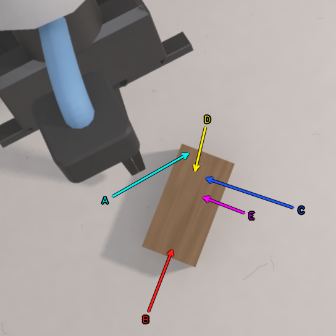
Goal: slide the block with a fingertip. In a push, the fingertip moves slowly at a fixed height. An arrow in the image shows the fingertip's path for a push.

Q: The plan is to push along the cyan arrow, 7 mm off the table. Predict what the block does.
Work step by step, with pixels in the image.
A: The push goes from (113, 196) to (187, 153).
In the image, it goes mostly right.
The center of mass is at (188, 205).
The push's line passes above the center of mass.
Pushing right, above the center of mass, turns it clockwise.
Answer: It slides, and turns clockwise by about 10° (seen from above).
